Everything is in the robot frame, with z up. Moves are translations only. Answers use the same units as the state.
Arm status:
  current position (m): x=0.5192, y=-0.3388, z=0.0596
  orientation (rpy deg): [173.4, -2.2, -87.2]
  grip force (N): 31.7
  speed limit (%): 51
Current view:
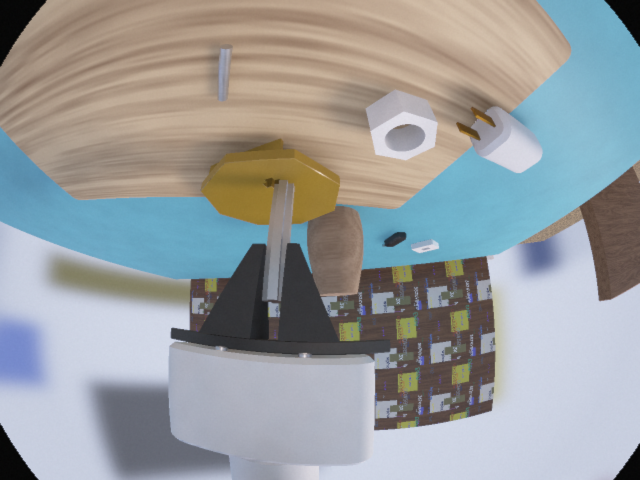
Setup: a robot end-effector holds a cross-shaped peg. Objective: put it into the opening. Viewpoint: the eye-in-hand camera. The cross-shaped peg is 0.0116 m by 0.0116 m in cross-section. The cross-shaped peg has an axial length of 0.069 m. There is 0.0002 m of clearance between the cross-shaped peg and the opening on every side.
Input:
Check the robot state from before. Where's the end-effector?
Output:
x=0.5192, y=-0.3388, z=0.0596
